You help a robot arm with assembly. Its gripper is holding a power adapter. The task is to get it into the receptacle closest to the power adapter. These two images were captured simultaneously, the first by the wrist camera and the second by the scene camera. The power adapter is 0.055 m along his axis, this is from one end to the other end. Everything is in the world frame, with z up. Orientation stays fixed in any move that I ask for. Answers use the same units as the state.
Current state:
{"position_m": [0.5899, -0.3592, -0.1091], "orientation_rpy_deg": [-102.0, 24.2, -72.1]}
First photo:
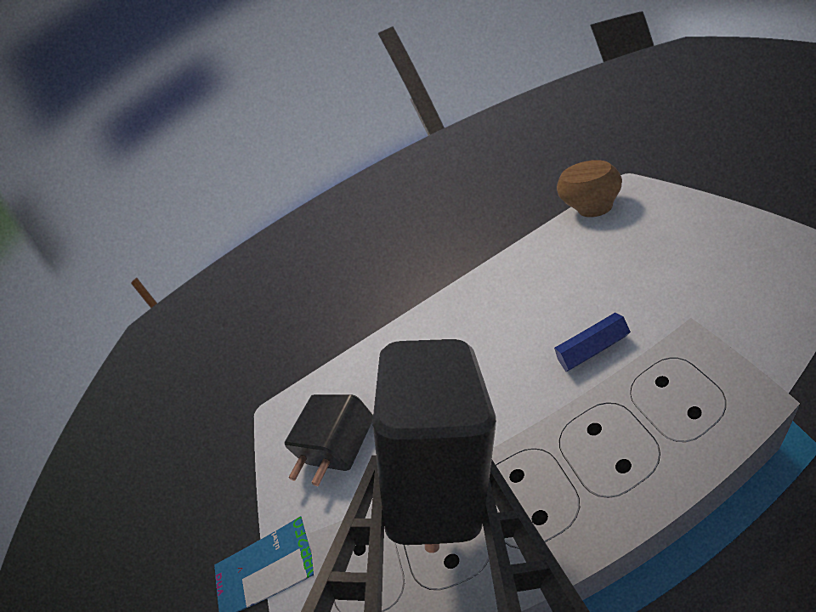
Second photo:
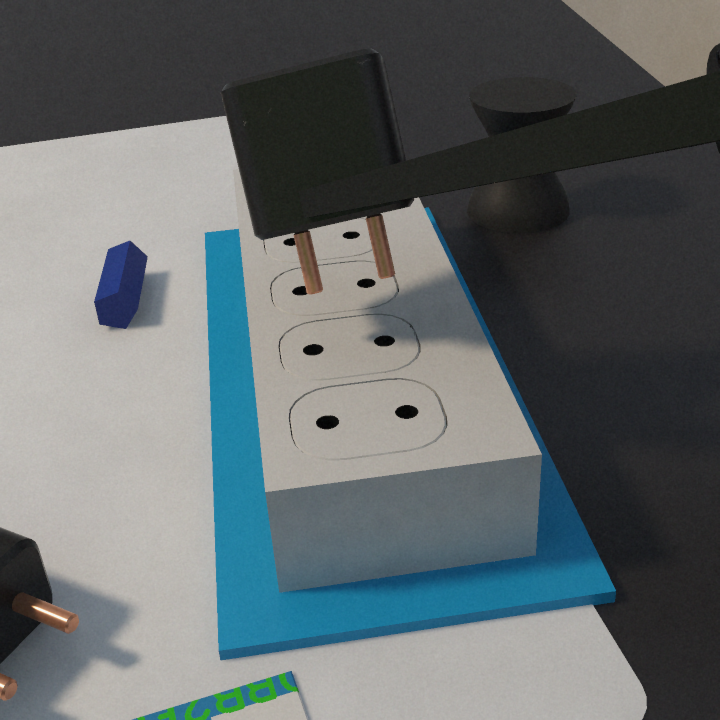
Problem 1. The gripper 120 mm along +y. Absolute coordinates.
[0.5899, -0.2392, -0.1091]
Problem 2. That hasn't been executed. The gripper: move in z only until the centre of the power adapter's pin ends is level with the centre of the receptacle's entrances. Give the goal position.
[0.5899, -0.3592, -0.1260]
